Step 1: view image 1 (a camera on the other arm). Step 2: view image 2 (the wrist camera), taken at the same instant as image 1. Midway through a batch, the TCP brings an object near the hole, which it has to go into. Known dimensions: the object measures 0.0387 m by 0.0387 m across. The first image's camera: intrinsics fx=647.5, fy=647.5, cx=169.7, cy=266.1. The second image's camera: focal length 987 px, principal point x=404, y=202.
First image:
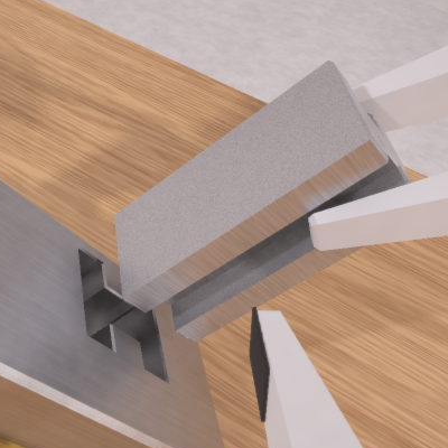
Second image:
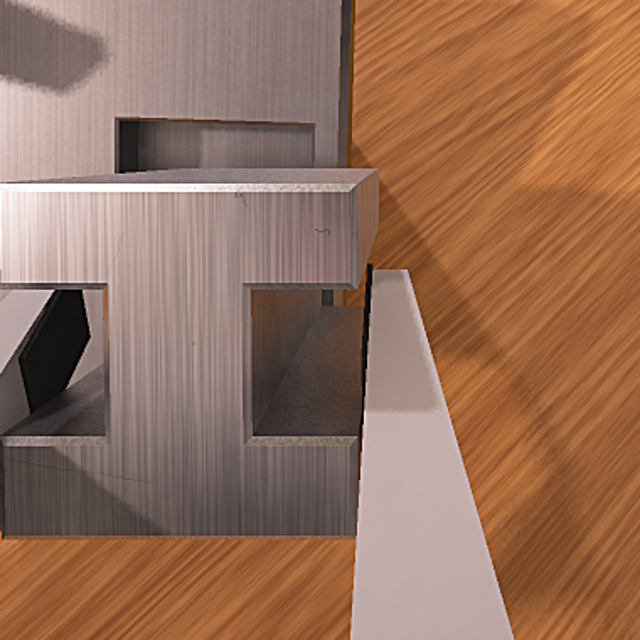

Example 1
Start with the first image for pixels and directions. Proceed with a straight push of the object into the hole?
No. Swing the object's back end 4° farther from the camera, pivoting on its leading end. Move the object 0.0039 m down in the image and 0.0162 m closer to the camera. Then guide it straight in.
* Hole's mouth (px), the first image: x=123, y=313
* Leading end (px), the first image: x=153, y=280
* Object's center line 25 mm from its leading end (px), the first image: x=207, y=245
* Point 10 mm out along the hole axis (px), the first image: x=145, y=298
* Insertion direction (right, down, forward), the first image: [-0.77, 0.53, 0.35]
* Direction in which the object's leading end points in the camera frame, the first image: [-0.76, 0.49, 0.42]
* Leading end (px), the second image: x=282, y=265
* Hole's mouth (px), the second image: x=214, y=218
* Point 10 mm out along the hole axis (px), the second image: x=208, y=223
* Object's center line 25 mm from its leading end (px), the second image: x=264, y=282
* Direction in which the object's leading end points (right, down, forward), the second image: [0.00, -0.05, 1.00]
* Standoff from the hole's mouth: 0.0096 m
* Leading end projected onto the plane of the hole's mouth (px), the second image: x=284, y=258
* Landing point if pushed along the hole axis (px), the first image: x=133, y=293
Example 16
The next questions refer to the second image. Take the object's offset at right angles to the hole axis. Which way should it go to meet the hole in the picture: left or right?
Left
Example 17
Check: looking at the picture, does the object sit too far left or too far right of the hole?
Too far right
